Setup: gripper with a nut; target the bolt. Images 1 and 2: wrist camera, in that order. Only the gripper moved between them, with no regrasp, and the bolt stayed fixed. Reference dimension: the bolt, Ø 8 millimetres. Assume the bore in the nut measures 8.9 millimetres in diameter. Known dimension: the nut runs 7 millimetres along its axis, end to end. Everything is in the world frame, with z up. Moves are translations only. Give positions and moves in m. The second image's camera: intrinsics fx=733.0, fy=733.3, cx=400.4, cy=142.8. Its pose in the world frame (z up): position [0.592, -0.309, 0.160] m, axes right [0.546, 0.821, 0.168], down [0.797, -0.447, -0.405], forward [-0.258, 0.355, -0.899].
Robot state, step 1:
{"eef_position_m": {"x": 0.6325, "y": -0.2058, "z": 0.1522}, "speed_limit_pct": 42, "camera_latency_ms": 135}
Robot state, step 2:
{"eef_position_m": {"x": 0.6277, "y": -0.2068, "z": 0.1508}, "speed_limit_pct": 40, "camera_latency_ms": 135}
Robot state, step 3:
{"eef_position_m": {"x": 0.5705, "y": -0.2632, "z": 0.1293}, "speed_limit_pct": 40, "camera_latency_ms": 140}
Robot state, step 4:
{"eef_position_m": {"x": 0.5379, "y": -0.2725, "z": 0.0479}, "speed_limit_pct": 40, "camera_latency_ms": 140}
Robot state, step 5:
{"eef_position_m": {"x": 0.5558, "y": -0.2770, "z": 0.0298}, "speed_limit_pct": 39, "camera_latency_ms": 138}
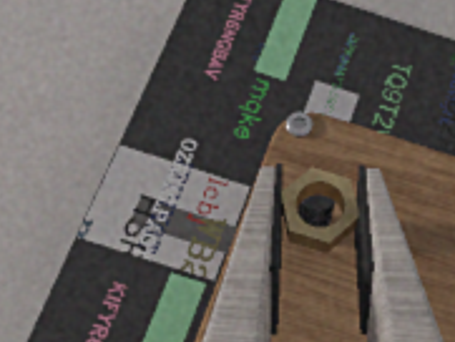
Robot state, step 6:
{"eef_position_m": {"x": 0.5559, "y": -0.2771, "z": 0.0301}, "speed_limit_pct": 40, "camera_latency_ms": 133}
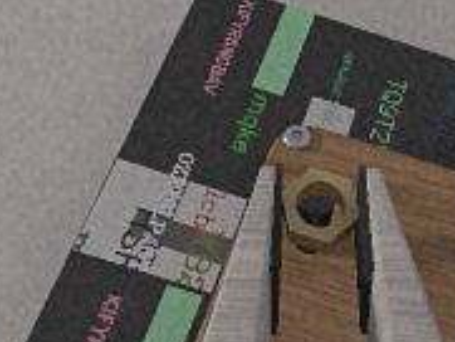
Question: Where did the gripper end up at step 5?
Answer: {"x": 0.5558, "y": -0.2770, "z": 0.0298}

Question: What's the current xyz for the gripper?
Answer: {"x": 0.5559, "y": -0.2771, "z": 0.0301}
